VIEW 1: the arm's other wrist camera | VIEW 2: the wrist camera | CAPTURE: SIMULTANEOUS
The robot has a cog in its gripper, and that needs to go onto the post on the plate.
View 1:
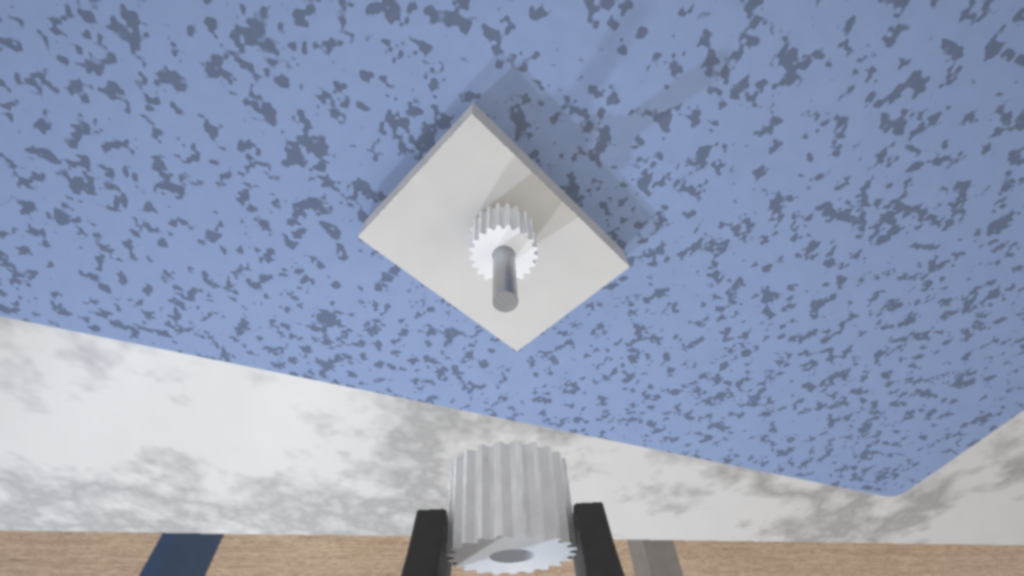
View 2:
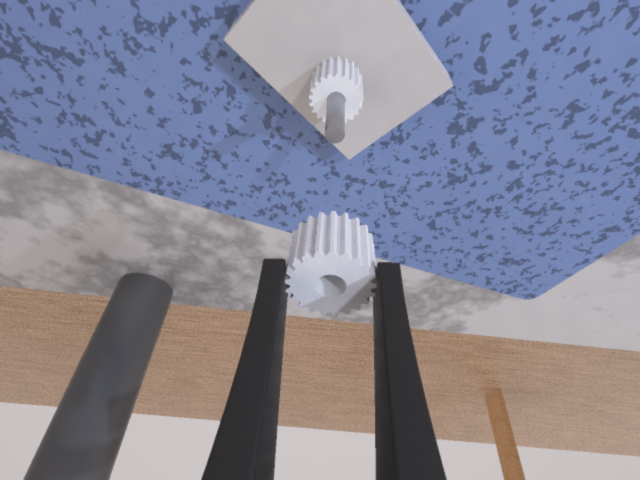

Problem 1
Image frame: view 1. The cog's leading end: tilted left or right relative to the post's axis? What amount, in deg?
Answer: 0 deg
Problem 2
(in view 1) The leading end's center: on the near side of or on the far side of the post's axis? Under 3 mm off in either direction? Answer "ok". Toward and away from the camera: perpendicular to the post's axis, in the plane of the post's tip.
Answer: ok
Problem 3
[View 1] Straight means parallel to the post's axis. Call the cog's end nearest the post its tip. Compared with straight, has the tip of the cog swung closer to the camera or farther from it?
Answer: closer
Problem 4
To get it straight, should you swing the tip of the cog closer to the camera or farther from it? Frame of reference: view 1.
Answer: farther
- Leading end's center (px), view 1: [508, 467]
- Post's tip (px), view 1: [505, 302]
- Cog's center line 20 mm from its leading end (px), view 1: [512, 554]
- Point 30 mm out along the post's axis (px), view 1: [507, 358]
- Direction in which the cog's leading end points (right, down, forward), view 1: [-0.04, -0.71, 0.70]
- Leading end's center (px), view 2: [332, 244]
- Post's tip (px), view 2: [334, 134]
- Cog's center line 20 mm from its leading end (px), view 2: [330, 285]
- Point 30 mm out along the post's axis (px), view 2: [333, 174]
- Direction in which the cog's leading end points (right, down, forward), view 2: [0.05, -0.63, 0.77]
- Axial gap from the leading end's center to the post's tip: 69.4 mm
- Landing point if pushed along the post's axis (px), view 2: [336, 135]
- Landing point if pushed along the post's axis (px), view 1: [503, 302]
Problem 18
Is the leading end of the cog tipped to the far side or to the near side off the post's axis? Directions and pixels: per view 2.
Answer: Far side
